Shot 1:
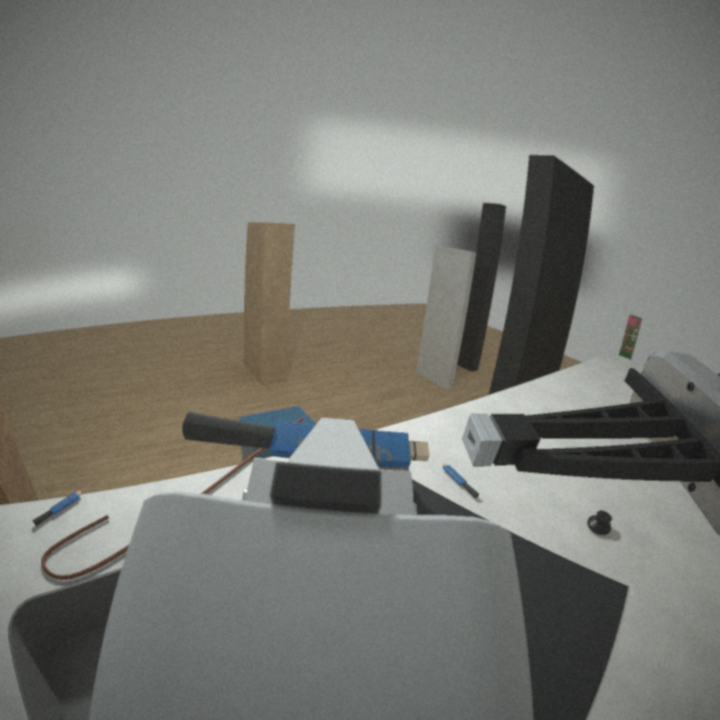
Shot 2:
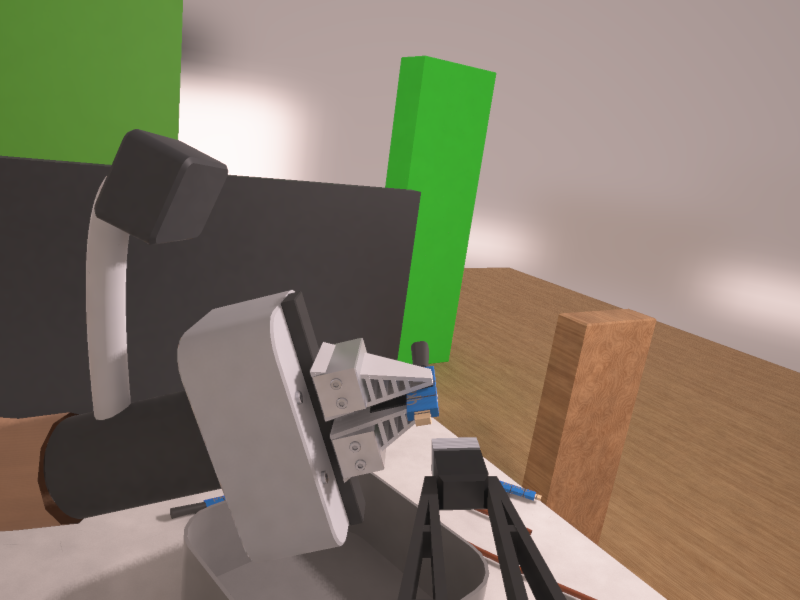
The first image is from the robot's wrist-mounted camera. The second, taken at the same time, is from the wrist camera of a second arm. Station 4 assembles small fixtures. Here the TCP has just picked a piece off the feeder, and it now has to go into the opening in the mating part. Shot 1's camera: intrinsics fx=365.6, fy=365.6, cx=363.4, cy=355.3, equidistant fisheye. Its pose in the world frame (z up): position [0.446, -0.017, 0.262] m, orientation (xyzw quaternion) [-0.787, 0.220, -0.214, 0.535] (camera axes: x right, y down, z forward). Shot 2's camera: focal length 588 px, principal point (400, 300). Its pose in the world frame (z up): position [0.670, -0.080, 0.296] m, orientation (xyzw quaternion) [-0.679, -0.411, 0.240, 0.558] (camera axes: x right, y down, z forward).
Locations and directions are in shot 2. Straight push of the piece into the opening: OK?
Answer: No. Swing the piece's tail end 3.3 degrees left, pivoting on its tip. Twist it 9.9 degrees counterclockwise, as seen from its tail end. Shift the piece 8.1 mm right and 4.3 mm away from the camera. Then slide it straight in.
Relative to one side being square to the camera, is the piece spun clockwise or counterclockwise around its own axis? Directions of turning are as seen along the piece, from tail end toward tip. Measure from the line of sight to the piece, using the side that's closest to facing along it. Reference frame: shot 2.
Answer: clockwise
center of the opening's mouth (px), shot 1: (471, 439)
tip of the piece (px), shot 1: (427, 451)
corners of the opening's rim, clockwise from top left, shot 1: (469, 429), (475, 442), (472, 449), (467, 437)
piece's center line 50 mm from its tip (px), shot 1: (264, 436)
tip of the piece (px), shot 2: (423, 422)
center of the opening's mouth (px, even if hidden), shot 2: (453, 453)
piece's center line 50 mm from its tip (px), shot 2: (420, 368)
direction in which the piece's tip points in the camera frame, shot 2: [-0.02, 0.27, -0.96]
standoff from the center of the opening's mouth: 17.9 mm
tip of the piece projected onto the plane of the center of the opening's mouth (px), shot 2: (427, 446)
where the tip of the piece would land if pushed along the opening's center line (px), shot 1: (480, 451)
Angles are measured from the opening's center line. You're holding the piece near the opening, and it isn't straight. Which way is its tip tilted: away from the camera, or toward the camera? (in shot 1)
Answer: toward
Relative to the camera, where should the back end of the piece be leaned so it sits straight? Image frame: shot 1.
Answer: Toward the camera
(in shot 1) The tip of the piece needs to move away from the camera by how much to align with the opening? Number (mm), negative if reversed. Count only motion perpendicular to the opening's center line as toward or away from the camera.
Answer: 8.3
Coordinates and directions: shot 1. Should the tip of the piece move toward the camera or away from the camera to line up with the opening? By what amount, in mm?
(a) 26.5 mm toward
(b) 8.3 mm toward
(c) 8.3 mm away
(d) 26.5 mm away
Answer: c
